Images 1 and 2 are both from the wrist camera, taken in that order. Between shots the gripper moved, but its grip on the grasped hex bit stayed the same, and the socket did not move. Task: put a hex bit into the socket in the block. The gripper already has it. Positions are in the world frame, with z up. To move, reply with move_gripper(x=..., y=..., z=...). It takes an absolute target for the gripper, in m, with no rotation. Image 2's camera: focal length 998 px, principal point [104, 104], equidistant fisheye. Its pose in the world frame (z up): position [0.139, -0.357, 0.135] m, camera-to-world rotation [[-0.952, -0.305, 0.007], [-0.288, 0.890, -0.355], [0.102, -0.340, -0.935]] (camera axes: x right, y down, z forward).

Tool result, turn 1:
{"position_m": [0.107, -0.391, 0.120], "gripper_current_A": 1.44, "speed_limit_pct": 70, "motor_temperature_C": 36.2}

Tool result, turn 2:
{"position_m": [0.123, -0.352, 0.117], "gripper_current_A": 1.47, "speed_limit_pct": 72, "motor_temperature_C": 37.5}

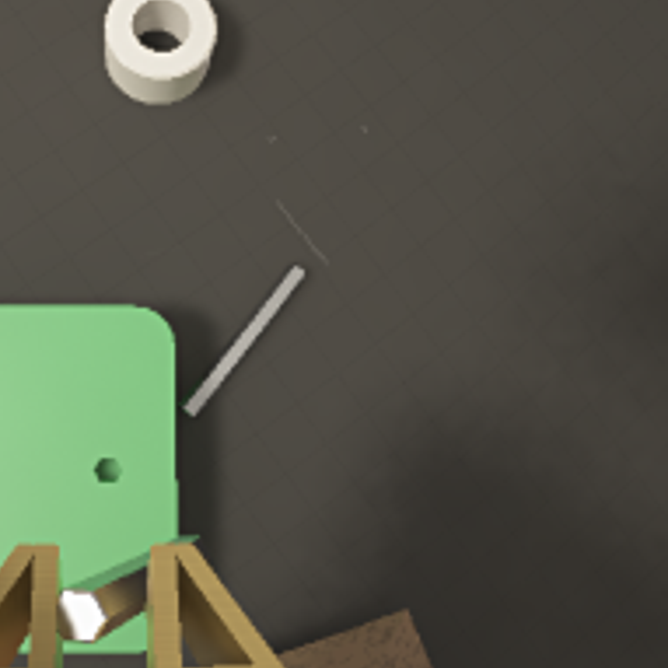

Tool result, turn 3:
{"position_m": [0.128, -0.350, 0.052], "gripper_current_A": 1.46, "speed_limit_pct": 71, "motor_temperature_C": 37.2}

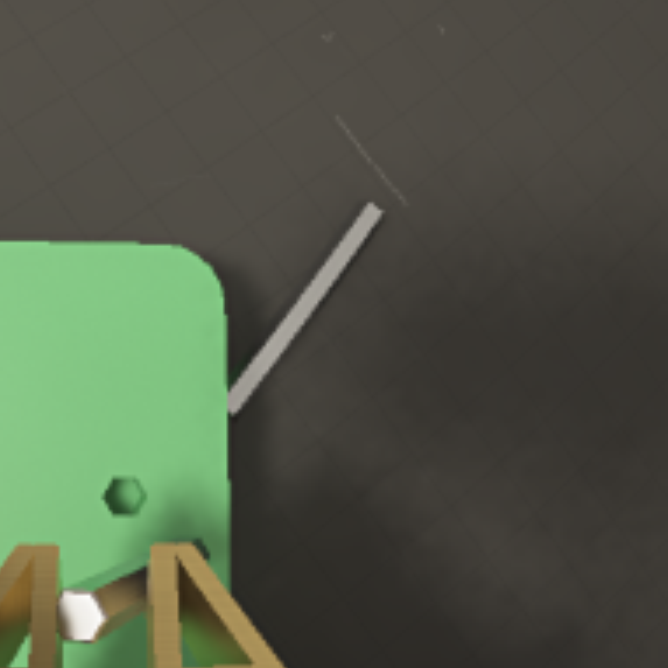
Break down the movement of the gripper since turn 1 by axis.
[0.021, 0.041, -0.068]

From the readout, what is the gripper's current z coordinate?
0.052
